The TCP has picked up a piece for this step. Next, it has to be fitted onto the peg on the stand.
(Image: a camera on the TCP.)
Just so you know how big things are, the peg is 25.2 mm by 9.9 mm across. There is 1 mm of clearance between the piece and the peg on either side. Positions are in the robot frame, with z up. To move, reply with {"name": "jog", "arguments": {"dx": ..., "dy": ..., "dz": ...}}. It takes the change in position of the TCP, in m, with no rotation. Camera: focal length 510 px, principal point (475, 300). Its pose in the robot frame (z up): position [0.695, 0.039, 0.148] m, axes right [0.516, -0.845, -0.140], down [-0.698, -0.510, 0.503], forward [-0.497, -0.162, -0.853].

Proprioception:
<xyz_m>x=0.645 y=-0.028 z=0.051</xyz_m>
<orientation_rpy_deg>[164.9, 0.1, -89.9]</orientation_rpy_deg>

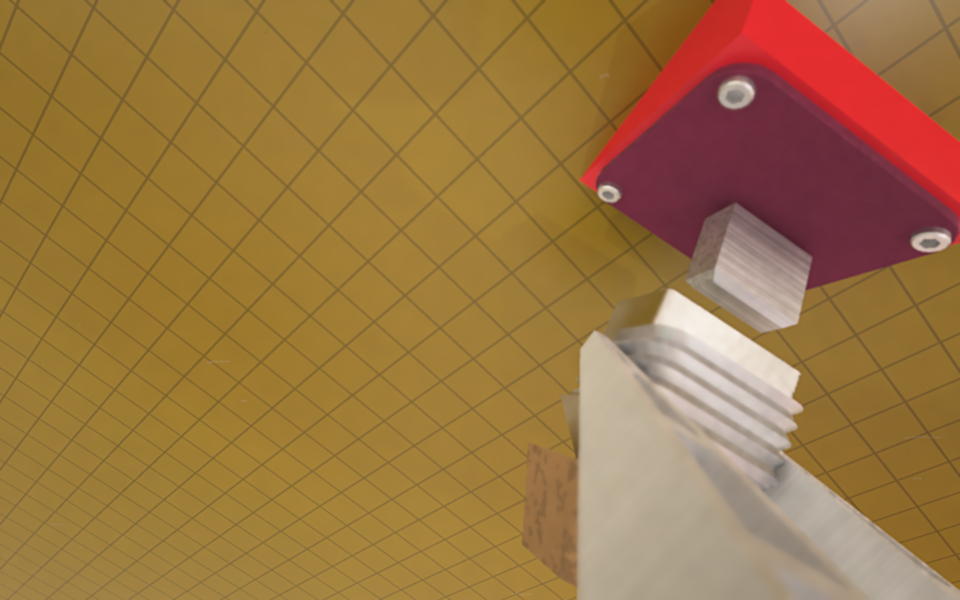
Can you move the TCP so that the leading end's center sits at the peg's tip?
{"name": "jog", "arguments": {"dx": 0.007, "dy": -0.007, "dz": -0.009}}
